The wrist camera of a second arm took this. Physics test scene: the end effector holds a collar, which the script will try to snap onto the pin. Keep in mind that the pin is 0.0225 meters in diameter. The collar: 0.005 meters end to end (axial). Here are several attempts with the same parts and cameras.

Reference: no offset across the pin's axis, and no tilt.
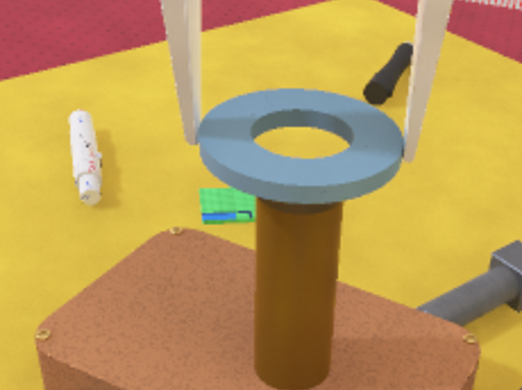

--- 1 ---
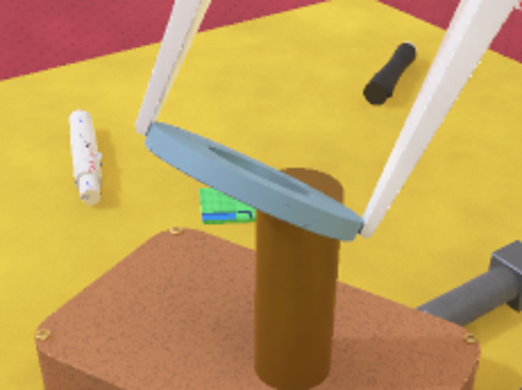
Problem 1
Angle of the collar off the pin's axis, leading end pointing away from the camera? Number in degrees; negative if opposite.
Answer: -25.6
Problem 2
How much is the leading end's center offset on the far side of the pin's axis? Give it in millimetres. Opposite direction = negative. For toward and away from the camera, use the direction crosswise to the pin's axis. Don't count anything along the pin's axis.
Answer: -25
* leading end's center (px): (252,191)
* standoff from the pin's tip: 15 mm

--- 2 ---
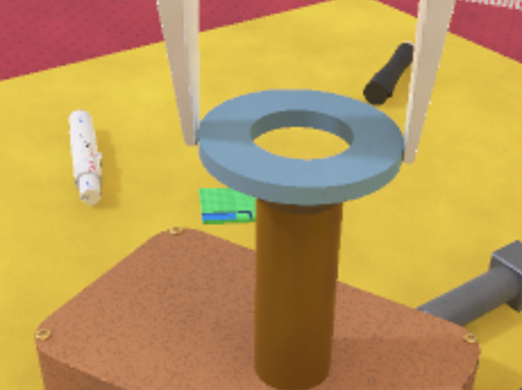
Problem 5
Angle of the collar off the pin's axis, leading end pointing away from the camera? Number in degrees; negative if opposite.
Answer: 0.0
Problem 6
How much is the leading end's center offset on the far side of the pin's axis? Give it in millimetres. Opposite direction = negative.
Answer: -1
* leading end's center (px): (301,151)
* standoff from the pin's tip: 12 mm

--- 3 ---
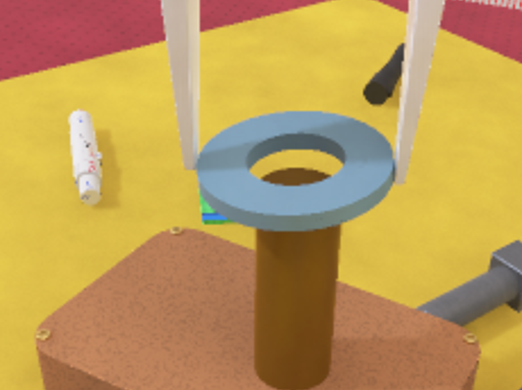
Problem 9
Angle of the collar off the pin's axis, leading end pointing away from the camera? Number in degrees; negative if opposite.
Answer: 2.1
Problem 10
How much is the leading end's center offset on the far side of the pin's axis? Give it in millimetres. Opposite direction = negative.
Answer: 3
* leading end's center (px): (297,174)
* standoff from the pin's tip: 3 mm

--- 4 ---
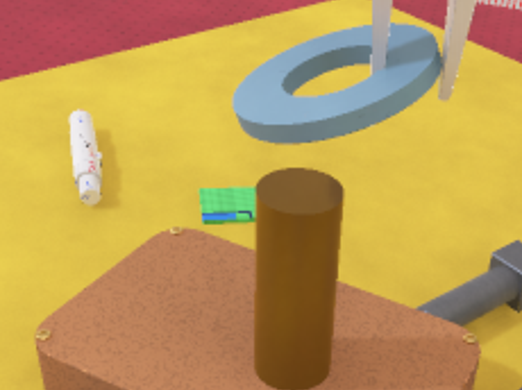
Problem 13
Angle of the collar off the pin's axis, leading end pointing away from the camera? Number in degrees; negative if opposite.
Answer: -0.9
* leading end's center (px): (339,89)
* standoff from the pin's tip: 28 mm

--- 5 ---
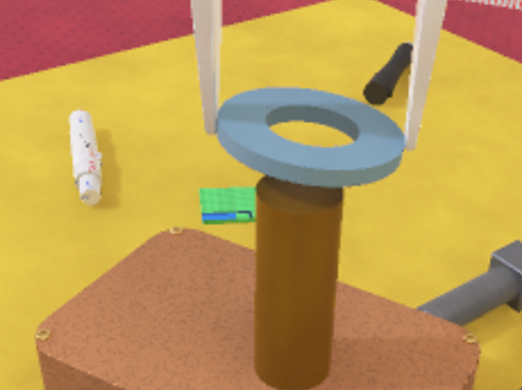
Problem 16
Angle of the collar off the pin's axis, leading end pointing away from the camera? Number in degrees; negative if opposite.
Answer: -3.1
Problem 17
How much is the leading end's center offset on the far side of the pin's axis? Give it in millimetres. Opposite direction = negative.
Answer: 16
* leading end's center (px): (310,142)
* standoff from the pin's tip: 5 mm

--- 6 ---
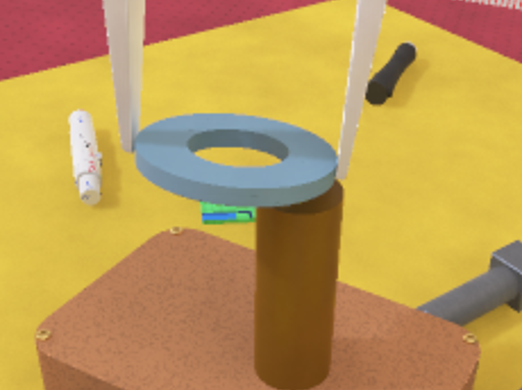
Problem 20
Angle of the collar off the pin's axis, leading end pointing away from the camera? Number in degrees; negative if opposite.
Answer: -7.8
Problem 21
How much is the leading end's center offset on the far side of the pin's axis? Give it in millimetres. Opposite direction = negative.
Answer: 3
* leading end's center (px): (237,165)
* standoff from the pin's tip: 5 mm

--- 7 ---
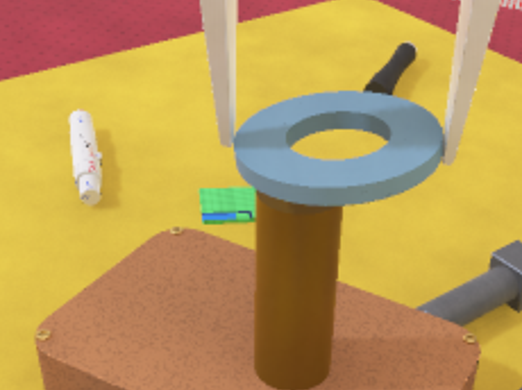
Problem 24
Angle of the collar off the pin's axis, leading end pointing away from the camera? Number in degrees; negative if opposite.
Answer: -1.0
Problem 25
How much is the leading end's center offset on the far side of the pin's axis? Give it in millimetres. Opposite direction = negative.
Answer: -5
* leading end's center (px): (339,152)
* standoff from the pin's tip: 14 mm
